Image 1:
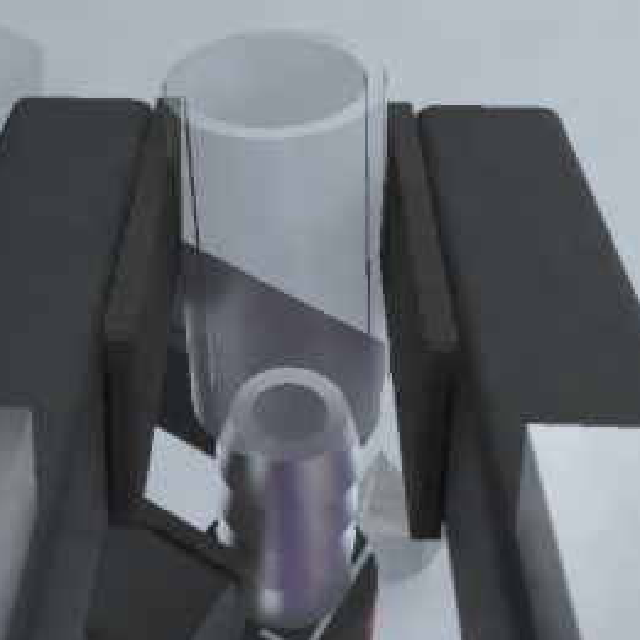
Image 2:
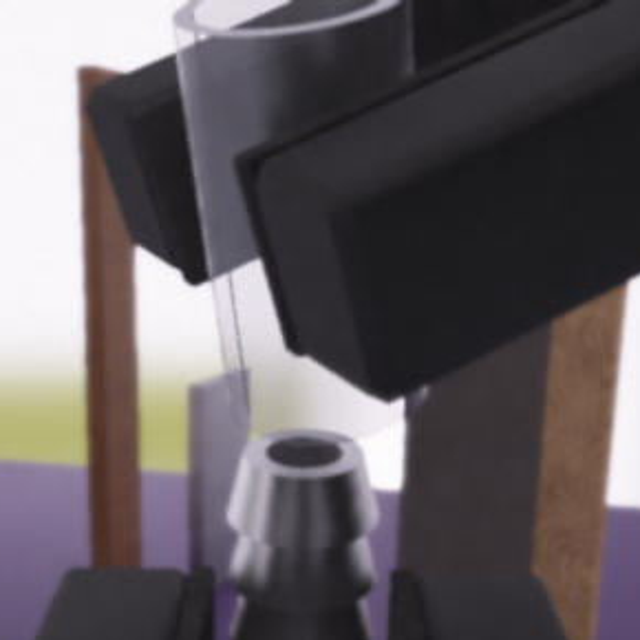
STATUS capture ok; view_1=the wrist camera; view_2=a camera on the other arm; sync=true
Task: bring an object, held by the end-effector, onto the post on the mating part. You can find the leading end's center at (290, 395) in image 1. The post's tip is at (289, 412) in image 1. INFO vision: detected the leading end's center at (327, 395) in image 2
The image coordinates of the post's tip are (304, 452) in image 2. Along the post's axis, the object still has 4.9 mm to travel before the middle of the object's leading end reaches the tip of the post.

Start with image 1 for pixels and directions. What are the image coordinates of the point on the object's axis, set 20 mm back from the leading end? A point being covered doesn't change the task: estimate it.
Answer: (280, 203)
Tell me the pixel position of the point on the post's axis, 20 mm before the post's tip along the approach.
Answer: (295, 254)
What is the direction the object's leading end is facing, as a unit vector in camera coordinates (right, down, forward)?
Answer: [0.07, 0.85, 0.53]
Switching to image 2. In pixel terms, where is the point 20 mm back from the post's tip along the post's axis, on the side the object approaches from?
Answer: (308, 216)
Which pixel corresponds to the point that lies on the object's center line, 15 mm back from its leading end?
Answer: (310, 223)
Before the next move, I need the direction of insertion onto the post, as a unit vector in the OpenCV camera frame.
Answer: [0.01, 0.85, 0.52]
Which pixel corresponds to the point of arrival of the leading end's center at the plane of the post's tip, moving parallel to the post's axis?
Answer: (325, 448)
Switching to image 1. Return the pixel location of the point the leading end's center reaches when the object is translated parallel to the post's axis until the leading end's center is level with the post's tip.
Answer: (289, 431)
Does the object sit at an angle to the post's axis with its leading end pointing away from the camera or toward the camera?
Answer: Toward
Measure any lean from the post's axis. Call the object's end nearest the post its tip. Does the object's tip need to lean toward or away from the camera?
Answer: It needs to lean away from the camera.
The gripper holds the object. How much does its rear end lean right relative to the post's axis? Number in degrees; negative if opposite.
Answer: -4
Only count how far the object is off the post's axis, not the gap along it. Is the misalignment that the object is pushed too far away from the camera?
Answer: No
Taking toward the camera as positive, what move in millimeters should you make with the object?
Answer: -2 mm
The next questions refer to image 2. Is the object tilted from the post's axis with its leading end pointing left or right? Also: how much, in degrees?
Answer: 6° right
